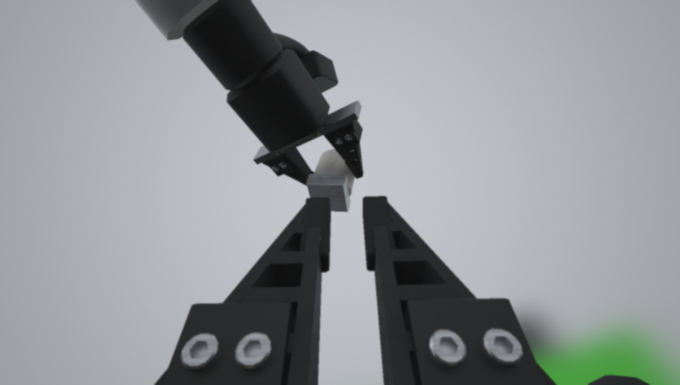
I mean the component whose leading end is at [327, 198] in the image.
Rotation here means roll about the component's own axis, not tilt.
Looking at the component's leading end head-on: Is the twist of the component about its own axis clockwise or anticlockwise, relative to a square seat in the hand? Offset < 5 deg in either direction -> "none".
Clockwise
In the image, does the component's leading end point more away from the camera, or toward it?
Toward
